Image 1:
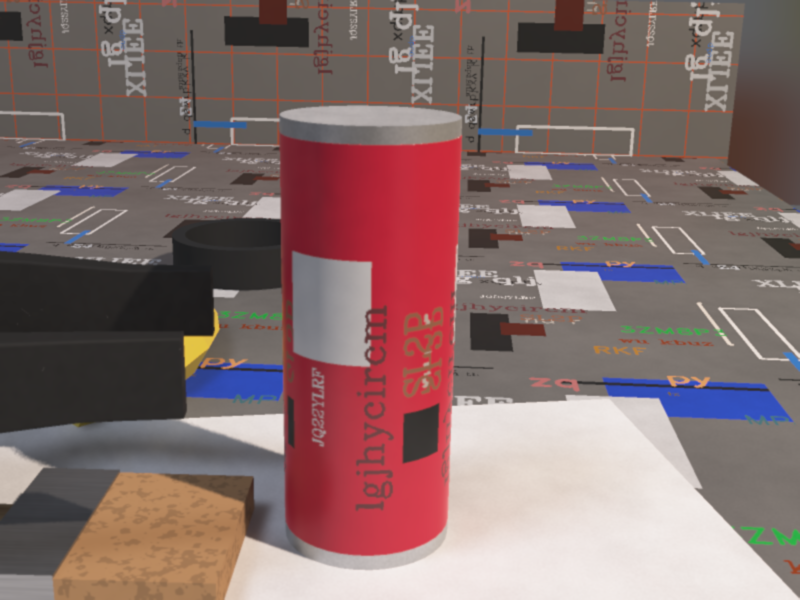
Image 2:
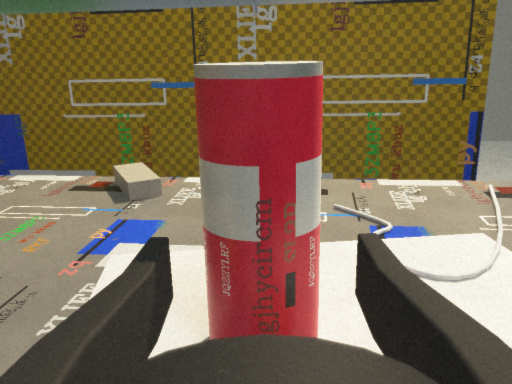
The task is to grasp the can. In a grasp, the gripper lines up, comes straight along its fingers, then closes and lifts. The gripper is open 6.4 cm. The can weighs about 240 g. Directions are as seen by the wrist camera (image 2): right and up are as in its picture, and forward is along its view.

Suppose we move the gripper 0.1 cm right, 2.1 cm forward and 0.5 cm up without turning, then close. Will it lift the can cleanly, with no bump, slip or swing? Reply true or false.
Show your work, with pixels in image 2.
Open fingertips: (183, 245) and (346, 243)
Their height above the table: 6.6 cm
Way in: clear.
Between the pads: nothing. They close 0.3 cm short of it.
Answer: false

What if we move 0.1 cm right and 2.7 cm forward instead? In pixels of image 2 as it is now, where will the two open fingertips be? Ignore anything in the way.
(185, 257) and (344, 254)

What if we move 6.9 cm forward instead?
(196, 245) and (325, 243)

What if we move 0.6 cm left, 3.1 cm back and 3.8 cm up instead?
(129, 150) and (360, 145)
